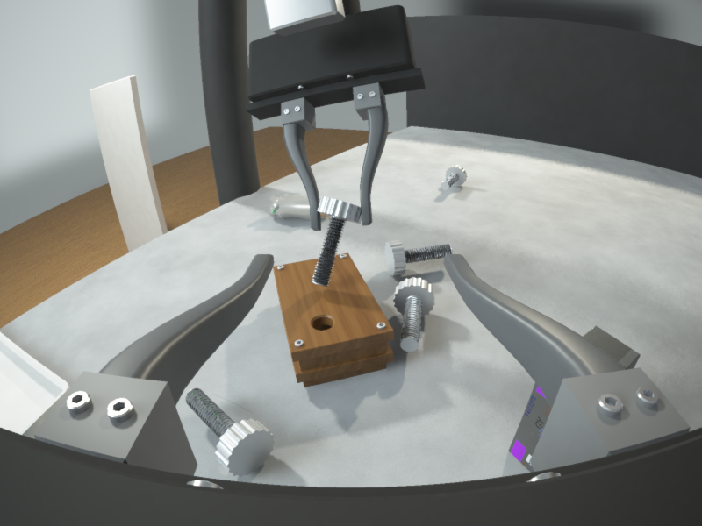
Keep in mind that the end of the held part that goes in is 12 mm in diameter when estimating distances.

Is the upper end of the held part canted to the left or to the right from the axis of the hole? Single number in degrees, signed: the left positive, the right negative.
-22
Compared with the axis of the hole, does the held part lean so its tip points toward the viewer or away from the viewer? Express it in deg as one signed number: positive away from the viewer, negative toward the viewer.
-24
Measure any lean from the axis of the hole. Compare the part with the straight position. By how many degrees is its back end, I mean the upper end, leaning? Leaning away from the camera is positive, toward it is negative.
+24°
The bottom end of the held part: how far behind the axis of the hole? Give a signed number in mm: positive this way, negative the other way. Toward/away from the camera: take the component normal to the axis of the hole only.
32.8
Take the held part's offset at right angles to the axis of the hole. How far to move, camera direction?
32.8 mm toward the camera.
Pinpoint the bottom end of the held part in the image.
(319, 284)
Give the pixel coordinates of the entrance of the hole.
(322, 322)
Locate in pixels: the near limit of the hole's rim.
(323, 329)
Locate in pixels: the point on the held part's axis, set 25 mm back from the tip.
(330, 246)
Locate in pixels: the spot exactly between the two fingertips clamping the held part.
(341, 227)
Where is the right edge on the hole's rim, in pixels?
(333, 320)
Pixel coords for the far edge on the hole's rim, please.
(321, 315)
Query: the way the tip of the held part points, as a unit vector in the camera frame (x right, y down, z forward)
[-0.28, 0.96, 0.06]
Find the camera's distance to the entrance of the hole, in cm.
22.9 cm
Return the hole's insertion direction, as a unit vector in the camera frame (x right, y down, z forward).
[0.05, 0.87, 0.50]
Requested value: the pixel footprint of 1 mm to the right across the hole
1.7
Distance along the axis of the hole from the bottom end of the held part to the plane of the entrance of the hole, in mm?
5.7 mm
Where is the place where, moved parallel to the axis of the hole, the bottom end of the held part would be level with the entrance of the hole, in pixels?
(320, 291)
